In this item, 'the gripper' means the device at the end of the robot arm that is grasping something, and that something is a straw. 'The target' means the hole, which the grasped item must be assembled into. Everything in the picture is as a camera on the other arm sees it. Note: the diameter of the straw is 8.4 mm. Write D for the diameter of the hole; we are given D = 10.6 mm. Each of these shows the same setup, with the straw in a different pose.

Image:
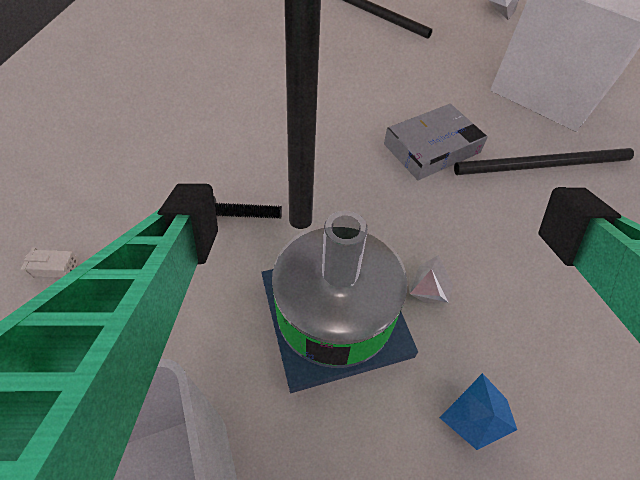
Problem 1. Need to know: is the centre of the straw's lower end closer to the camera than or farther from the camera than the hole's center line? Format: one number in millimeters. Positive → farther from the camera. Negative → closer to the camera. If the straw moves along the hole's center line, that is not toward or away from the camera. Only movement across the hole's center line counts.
1.6
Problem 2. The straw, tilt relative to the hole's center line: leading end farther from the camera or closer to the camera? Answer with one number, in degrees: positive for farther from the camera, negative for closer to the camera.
-6
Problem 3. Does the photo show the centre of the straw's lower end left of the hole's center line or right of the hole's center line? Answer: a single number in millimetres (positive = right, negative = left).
-16.4

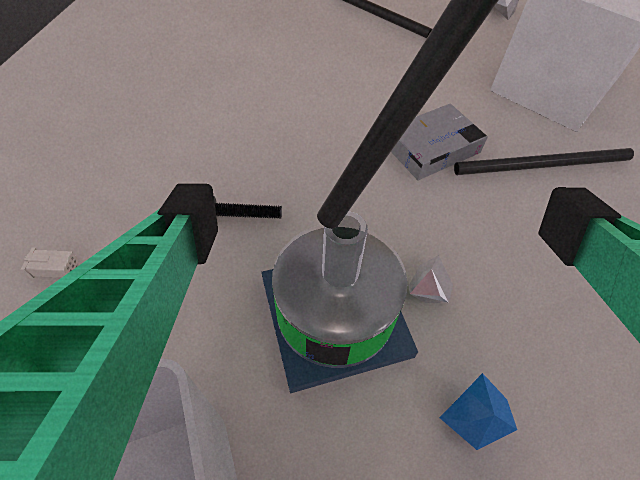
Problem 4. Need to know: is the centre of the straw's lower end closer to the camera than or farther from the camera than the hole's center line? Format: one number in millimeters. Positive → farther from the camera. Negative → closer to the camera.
-2.8
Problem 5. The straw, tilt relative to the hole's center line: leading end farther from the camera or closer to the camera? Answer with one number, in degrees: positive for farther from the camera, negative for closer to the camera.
-5
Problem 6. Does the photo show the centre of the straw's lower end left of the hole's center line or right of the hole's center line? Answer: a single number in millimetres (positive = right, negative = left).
-6.5

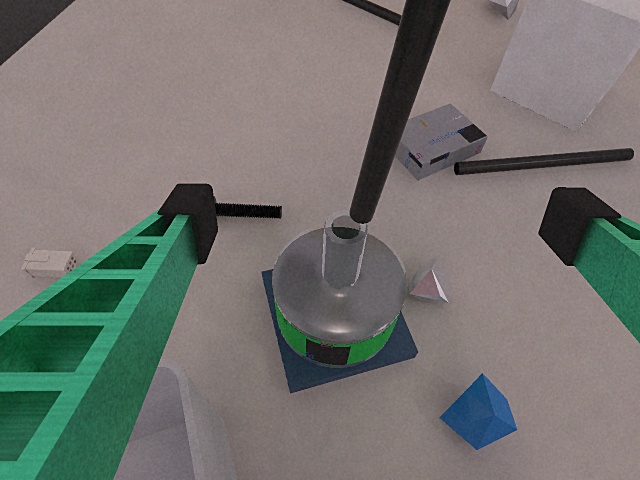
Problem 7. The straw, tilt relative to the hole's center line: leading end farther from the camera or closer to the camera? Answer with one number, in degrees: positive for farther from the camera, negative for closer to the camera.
3
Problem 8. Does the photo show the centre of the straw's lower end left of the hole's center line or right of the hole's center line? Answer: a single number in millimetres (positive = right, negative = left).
4.6

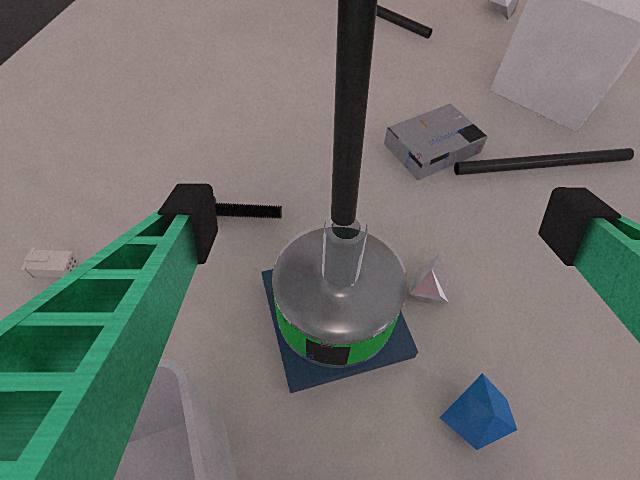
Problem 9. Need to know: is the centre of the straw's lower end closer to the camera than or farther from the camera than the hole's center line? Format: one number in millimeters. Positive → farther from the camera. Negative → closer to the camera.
-3.5
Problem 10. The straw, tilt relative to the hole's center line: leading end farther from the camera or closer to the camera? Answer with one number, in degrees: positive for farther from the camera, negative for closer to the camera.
-5
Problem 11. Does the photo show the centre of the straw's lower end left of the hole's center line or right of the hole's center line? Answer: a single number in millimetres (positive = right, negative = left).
-1.4

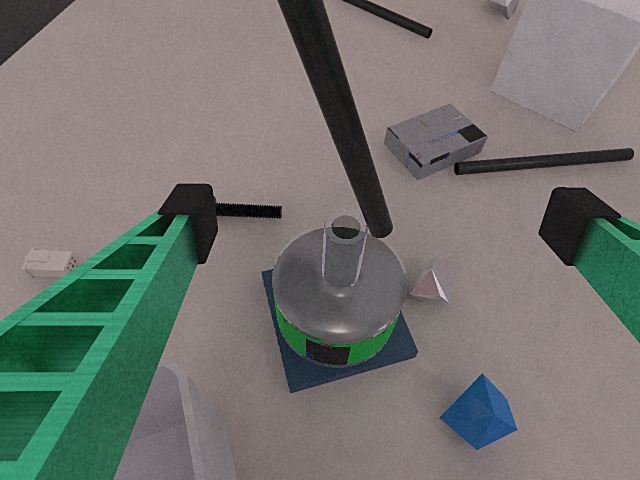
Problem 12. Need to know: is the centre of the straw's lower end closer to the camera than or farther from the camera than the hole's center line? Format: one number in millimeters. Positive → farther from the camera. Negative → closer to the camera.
-0.9
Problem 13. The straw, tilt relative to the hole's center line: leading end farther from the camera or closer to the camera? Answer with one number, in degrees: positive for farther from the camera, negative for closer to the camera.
5
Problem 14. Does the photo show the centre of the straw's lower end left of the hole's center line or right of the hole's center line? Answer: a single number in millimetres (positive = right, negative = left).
12.2

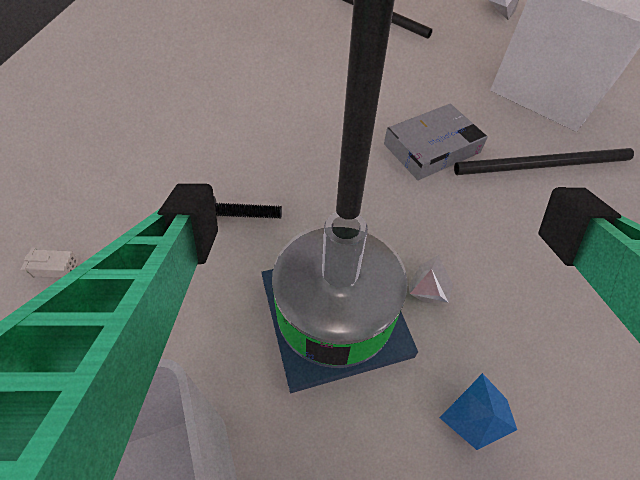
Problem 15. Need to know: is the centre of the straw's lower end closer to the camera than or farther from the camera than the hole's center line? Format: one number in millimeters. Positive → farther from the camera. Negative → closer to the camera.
0.0
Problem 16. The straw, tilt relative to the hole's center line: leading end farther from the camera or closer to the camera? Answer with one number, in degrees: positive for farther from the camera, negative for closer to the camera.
0
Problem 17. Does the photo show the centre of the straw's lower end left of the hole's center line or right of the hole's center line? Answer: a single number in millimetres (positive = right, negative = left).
0.0

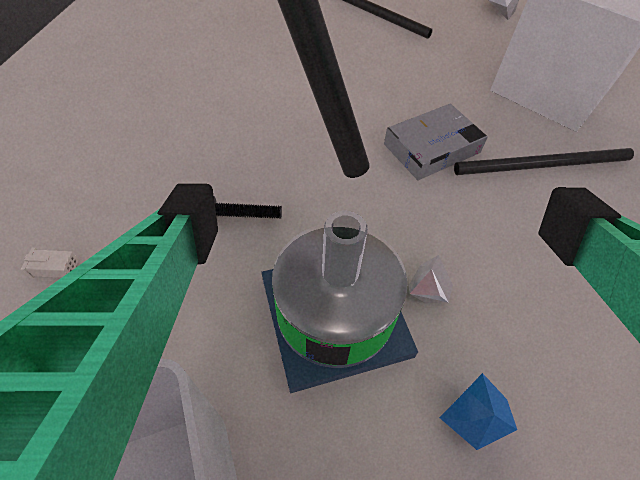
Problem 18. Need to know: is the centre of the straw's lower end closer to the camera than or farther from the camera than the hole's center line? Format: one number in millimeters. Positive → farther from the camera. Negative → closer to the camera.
1.1
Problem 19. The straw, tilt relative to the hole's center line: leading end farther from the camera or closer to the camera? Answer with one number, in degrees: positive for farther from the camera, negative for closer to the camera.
-2
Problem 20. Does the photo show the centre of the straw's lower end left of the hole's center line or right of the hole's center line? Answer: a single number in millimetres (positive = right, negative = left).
0.9

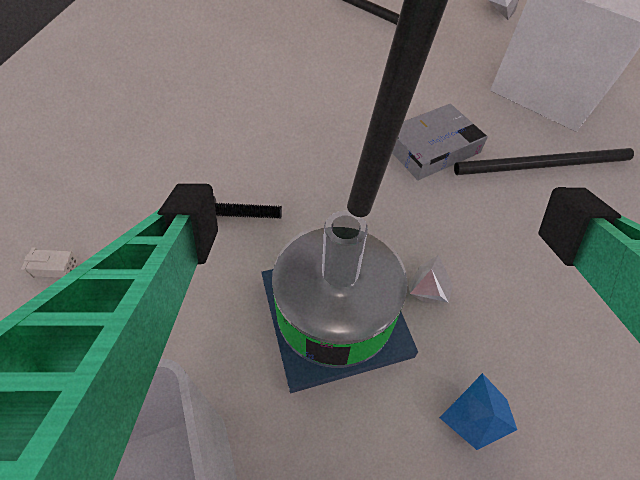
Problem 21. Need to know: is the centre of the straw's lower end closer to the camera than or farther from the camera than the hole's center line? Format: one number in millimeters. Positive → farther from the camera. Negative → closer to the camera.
1.3
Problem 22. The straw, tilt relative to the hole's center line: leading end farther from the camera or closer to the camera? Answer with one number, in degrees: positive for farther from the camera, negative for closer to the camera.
3
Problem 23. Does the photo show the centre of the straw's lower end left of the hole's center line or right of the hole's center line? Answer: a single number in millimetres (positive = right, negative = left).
3.5
